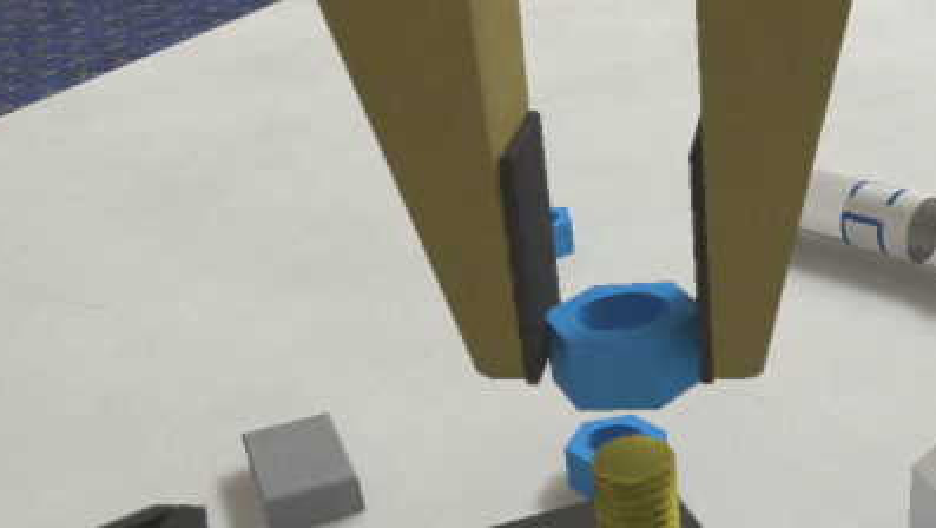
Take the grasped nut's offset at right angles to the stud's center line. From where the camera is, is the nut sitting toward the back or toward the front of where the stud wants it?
back
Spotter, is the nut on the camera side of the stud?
No
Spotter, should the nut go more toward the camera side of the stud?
Yes
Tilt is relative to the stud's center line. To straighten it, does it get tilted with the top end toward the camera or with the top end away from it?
Top toward
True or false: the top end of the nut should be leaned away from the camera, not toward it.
False
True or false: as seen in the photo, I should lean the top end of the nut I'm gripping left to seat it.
False
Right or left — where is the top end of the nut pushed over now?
It is pushed over to the left.
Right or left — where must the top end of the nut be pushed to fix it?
It must be pushed to the right.
